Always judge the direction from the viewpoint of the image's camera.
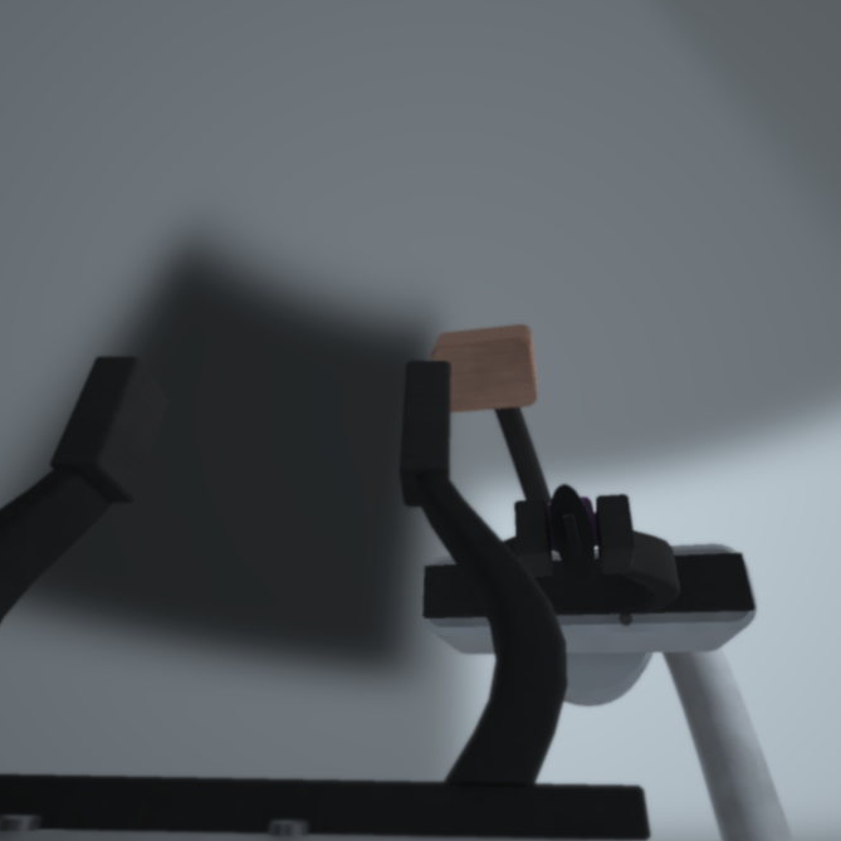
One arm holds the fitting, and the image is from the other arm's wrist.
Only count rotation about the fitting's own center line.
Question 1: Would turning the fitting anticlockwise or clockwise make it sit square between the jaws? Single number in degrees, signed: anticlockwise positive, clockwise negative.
-7

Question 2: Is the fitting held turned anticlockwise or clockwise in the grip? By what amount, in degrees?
anticlockwise, 7°

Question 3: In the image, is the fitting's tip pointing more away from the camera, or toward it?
toward
